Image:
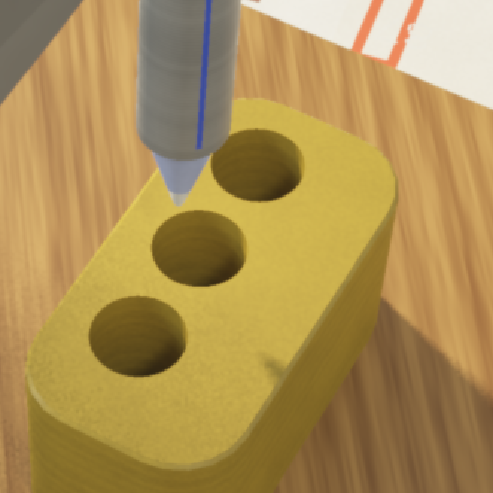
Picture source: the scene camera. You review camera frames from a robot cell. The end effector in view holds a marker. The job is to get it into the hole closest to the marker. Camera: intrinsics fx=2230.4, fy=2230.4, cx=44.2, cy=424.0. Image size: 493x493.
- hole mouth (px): (199, 248)
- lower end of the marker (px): (178, 202)
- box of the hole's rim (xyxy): [151, 210, 247, 287]
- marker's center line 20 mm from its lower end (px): (183, 116)
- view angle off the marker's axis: 38°
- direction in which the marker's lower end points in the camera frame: [0.02, 0.53, 0.85]
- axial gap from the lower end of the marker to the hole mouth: 16.4 mm
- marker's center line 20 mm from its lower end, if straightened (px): (182, 115)

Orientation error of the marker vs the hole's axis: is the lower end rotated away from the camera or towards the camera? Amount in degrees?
0°

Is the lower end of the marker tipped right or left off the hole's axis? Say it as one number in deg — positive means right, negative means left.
0

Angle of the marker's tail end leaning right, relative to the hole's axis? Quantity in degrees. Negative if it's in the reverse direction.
0

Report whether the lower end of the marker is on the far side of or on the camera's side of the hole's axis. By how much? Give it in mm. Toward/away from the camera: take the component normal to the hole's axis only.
3.9 mm to the camera's side

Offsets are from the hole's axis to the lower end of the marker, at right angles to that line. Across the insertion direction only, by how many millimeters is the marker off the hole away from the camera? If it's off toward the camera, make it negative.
-3.9 mm
